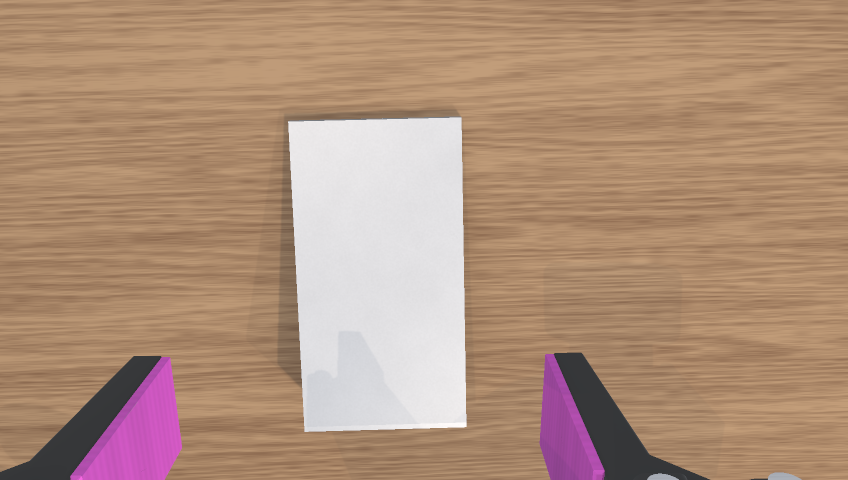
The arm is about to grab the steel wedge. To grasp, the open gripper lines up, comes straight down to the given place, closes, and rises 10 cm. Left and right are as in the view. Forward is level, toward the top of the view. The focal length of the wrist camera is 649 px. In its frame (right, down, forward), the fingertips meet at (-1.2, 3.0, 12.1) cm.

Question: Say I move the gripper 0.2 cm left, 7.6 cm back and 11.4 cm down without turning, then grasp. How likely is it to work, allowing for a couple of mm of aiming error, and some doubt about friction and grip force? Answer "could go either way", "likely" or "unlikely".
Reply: could go either way

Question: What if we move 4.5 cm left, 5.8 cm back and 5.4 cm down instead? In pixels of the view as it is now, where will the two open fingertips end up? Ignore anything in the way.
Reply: (108, 476) and (342, 473)

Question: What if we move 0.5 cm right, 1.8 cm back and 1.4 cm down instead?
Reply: (235, 440) and (549, 437)
